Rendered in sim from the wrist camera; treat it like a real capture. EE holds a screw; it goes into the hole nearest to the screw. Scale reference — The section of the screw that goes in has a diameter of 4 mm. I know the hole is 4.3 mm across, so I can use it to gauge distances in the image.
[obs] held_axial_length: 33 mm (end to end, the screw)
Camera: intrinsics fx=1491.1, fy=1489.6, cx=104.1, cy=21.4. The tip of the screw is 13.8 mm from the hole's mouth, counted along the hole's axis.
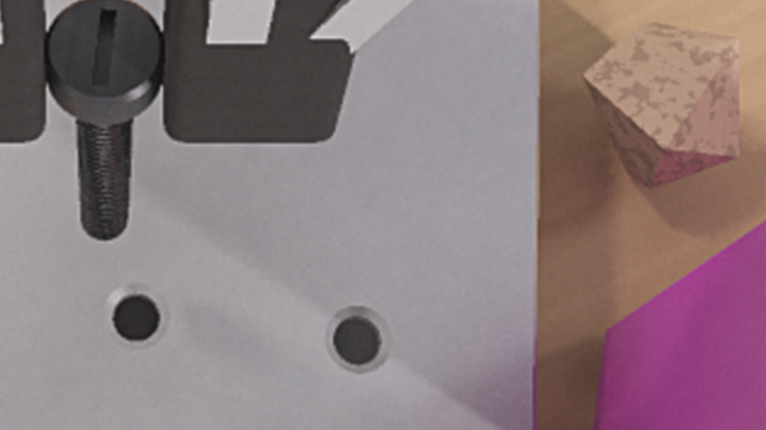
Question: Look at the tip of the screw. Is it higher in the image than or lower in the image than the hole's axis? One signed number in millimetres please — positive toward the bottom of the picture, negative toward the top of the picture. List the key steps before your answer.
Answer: Leading end at [104, 219], hole at [136, 316]
Gap along the axis ≈ 13.8 mm
Pushed straight in, it lands at [105, 249]
Its miss has a component of 66.4 px toward the top of the picture
Scale that way ≈ 11.18 px/mm
Offset = 66.4 / 11.18 = 5.9 mm
Final answer: -5.9
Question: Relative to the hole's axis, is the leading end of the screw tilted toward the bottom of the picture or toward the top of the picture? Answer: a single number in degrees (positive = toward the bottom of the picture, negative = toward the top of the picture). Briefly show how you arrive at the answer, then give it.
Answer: Leading end at [104, 219]
30 mm back along its center line: [104, 67]
If it were straight, that would be at [102, 123]
The difference has a component of 56.4 px toward the top of the picture
At about 15.27 px/mm, that's 56.4 / 15.27 = 3.7 mm
Its rear end leans asin(3.7 / 30) = 7° that way, so its leading end points toward the bottom of the picture
Final answer: 7
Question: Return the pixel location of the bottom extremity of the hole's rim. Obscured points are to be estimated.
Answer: [136, 340]
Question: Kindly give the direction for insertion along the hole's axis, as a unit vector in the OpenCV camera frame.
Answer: [0.00, 0.33, 0.95]
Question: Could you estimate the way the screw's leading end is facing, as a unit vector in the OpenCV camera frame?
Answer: [0.00, 0.44, 0.90]
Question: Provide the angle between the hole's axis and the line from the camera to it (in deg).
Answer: 8°
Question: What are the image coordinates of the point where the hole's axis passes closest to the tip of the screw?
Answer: [139, 292]
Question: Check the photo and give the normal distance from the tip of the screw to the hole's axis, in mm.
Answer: 6.6 mm
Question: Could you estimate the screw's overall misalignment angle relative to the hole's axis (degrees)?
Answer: 7°
